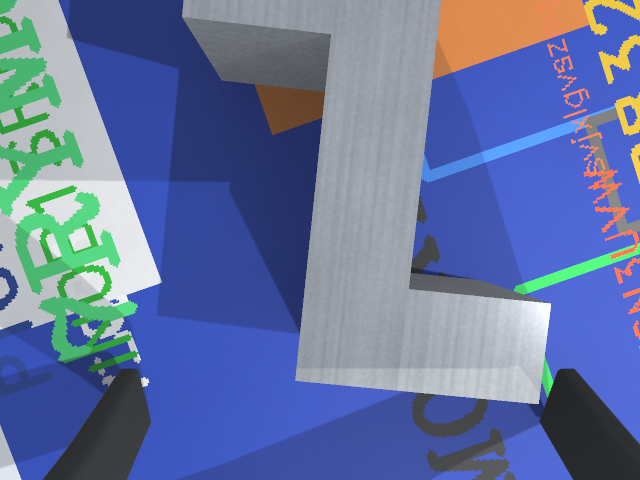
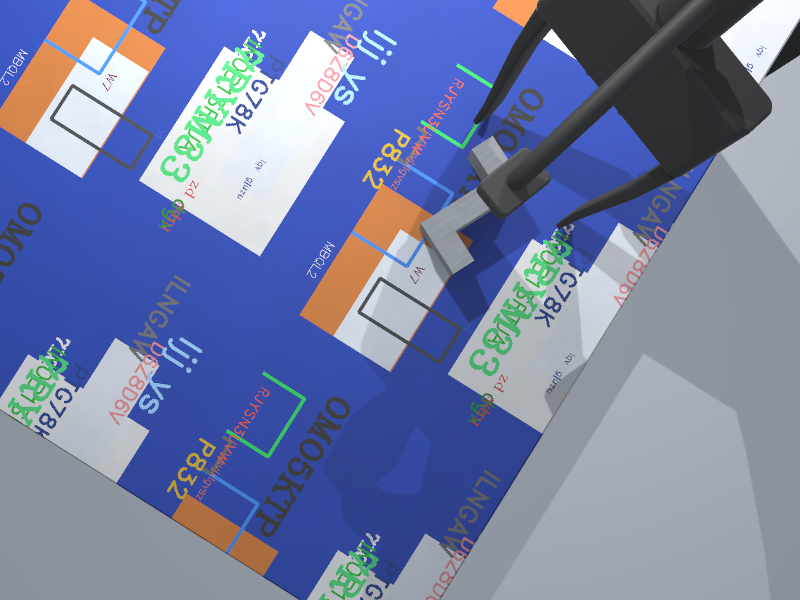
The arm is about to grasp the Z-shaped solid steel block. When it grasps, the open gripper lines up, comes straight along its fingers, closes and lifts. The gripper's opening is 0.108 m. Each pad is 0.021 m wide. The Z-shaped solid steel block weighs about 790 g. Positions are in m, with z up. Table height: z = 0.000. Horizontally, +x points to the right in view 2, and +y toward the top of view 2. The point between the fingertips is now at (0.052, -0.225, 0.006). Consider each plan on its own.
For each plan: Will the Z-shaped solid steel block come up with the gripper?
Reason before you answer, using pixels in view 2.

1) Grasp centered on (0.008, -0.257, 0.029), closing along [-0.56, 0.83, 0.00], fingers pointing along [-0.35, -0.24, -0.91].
Open fingertips: (438, 147) and (512, 256)
Their height above the table: 0.029 m
Way in: clear.
The fingers overlap it by 0.012 m from their tips.
Width at the pads: 0.020 m
Once gripped, the pads press on it head-on.
Weight: about 790 g
Center of mass: (470, 208)
The pads can hold that.
Answer: Yes

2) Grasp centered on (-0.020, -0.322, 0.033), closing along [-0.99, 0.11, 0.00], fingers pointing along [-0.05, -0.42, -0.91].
Open fingertips: (375, 274) and (508, 289)
Their height above the table: 0.033 m
Way in: clear.
The fingers overlap it by 0.007 m from their tips.
They meet a corner or a slope.
That's too steep for friction to hold.
Answer: No

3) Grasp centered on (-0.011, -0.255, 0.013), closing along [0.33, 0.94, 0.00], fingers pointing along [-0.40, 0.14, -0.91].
Open fingertips: (429, 263) and (472, 142)
Their height above the table: 0.013 m
Way in: a finger hits the Z-shaped solid steel block at (454, 273).
Answer: No
